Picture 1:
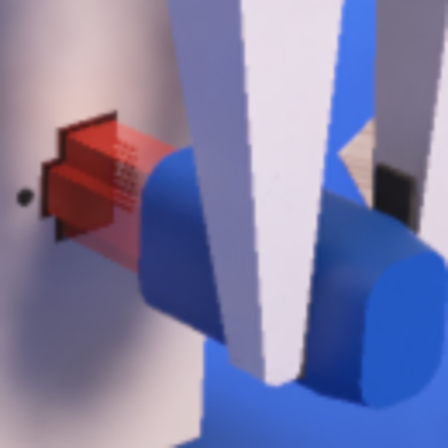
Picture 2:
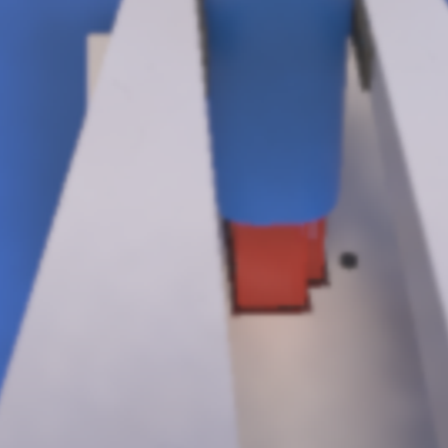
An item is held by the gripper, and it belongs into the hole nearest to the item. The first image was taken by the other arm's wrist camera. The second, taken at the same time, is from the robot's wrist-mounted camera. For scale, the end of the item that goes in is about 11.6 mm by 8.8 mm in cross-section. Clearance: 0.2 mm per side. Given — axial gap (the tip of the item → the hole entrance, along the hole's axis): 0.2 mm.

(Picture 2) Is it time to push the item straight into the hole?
Yes. It's lined up and straight, so slide it straight in.
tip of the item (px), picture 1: (86, 177)
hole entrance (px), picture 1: (86, 176)
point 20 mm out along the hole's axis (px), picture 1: (215, 239)
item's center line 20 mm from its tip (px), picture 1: (216, 239)
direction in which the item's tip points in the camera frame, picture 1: [-0.59, -0.34, 0.73]
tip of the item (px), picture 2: (266, 263)
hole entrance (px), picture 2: (266, 264)
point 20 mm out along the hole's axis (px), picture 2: (269, 125)
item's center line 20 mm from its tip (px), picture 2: (269, 124)
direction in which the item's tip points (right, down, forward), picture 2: [0.07, 0.80, 0.59]
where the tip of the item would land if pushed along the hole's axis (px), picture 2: (266, 264)
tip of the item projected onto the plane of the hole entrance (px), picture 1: (85, 176)
